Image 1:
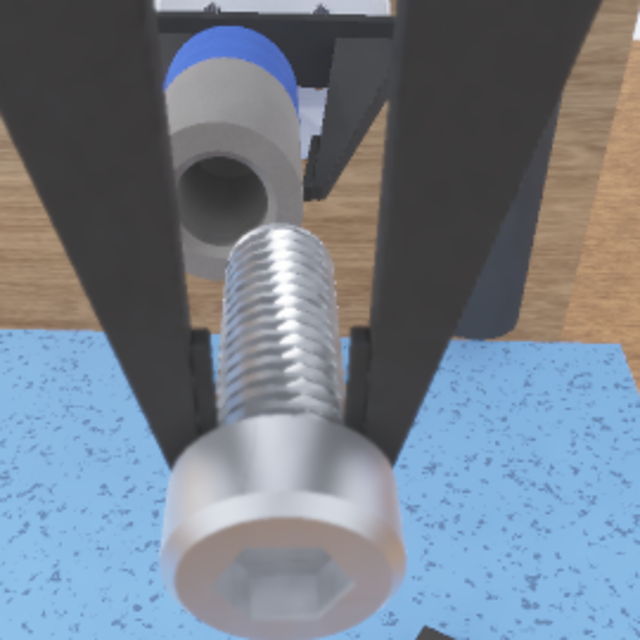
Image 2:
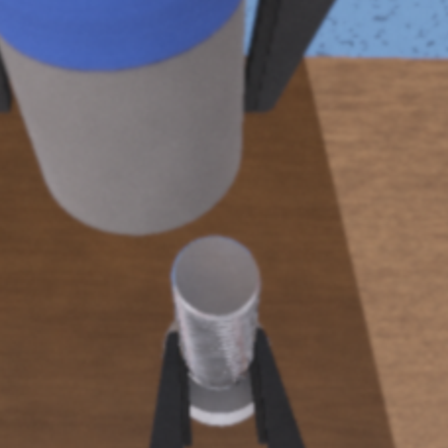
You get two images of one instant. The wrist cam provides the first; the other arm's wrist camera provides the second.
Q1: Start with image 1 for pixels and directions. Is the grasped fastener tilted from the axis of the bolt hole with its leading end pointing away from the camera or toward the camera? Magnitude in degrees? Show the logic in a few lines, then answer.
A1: If it were straight, the grasped fastener would be seen about 30° from end-on
It's seen about 33° from end-on
Its rear end leans 33 - 30 = 3° away from the camera, so its leading end points toward the camera
Final answer: 3° toward
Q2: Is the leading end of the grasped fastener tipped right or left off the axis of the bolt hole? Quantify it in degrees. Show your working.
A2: Leading end at (279, 270)
50 mm back along its center line: (282, 473)
If it were straight, that would be at (280, 460)
The difference has a component of 2.7 px right
At about 7.21 px/mm, that's 2.7 / 7.21 = 0.4 mm
Its rear end leans asin(0.4 / 50) = 0° that way
Final answer: 0°
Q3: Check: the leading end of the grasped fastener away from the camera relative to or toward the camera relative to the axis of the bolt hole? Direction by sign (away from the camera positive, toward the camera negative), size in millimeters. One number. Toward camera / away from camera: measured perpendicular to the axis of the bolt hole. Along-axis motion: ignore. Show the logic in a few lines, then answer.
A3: Image 1: leading end at (279, 270), bolt hole at (220, 207)
Image 2: leading end at (215, 275), bolt hole at (140, 146)
Let g be the gap along the axis, d the offset away from image 1's camera, and s the offset to the right in image 1
s ≈ 12.2 mm
In image 1 it looks 9.3 mm out along the axis: 0.44 g + 0.89 d - 0.07 s = 9.3
In image 2 it looks 30.4 mm out along the axis: 0.61 g - 0.79 d + 0.01 s = 30.4
Solving: g = 39.3 mm, d = -8.0 mm
Final answer: -8.0
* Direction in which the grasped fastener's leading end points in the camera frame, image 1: [-0.01, -0.75, 0.66]
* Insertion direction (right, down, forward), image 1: [-0.01, -0.72, 0.69]
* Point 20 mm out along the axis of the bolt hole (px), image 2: (149, 205)
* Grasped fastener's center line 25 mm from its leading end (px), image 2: (216, 316)
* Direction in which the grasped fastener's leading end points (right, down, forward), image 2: [-0.11, -0.63, -0.77]
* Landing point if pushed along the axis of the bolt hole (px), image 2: (213, 173)
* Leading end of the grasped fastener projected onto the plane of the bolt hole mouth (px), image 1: (278, 175)
